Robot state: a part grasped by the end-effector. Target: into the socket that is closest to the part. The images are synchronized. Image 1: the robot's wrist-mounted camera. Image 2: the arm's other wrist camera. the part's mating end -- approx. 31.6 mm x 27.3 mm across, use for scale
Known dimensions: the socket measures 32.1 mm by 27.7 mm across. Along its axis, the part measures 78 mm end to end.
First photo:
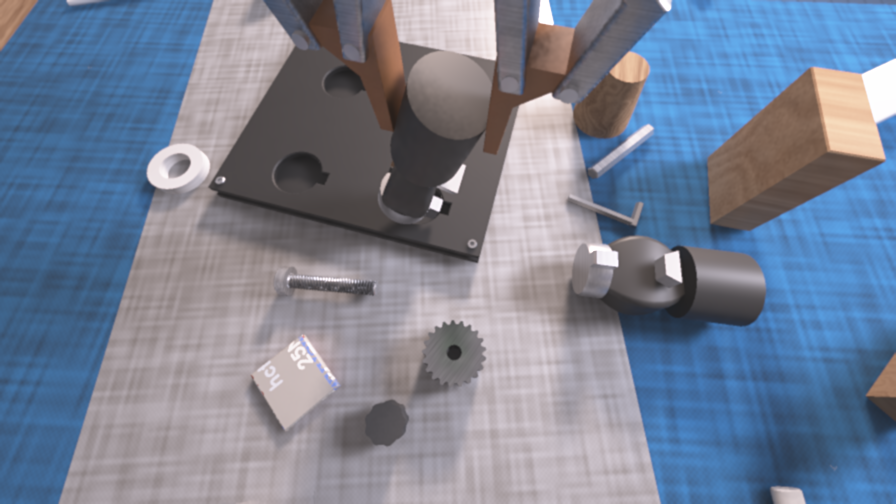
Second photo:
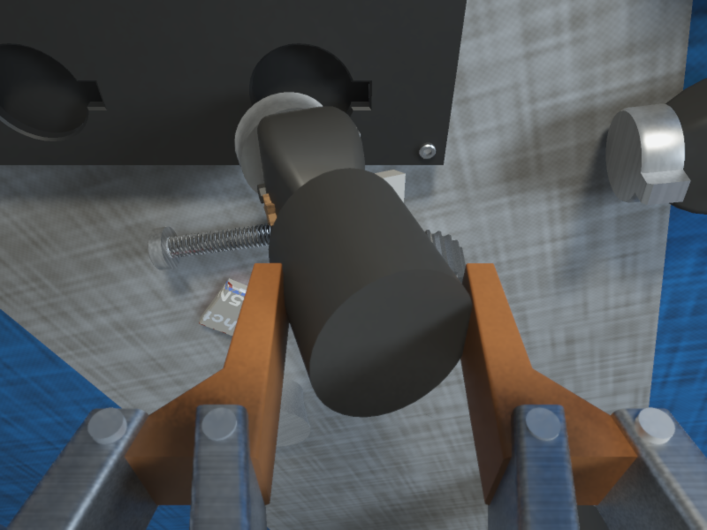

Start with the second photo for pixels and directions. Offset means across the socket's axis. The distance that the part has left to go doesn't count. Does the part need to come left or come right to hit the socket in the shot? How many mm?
Right, 3.2 mm
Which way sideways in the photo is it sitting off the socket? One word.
left
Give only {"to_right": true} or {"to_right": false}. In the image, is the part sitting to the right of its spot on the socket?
{"to_right": false}
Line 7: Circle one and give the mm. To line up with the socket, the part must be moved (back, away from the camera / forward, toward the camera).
Forward, toward the camera, 7.9 mm
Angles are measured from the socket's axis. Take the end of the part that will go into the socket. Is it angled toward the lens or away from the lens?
Away from the lens
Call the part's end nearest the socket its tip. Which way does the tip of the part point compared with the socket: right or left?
Left
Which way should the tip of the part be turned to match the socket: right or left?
Right
